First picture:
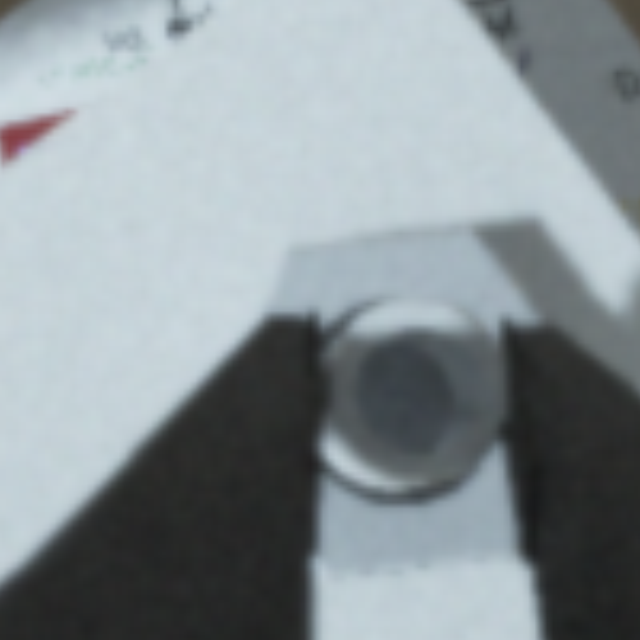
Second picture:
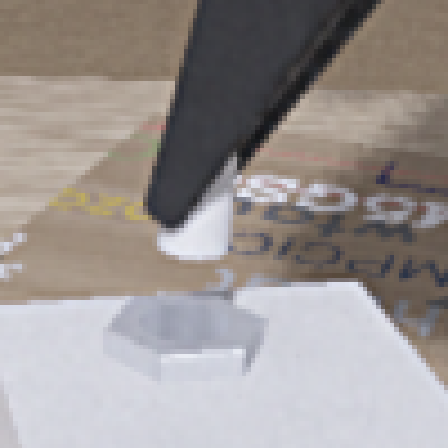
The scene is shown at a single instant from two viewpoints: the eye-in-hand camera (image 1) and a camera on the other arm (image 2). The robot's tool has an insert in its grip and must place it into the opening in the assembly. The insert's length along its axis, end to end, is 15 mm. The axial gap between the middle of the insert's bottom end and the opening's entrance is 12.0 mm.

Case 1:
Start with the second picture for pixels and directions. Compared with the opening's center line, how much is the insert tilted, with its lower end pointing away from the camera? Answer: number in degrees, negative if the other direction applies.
-2
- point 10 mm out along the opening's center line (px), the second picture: (188, 255)
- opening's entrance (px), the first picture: (400, 401)
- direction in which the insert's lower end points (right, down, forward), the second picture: [-0.08, 0.89, 0.45]
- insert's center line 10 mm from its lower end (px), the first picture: (411, 394)
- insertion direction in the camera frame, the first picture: [0.00, 0.12, 0.99]
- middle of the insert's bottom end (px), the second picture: (193, 245)
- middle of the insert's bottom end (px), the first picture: (394, 402)
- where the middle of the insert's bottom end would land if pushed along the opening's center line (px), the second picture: (189, 326)
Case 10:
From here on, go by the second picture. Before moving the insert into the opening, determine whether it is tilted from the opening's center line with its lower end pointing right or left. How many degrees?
left, 2°
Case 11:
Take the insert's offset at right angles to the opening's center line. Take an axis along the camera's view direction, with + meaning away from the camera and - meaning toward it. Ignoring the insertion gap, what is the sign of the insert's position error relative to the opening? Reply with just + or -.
-
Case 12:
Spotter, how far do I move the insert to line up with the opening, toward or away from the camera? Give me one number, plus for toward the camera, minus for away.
-1.2 mm
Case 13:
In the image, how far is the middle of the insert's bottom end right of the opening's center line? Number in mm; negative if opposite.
0.6
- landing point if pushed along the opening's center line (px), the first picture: (385, 417)
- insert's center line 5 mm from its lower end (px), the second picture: (196, 210)
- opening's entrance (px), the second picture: (185, 322)
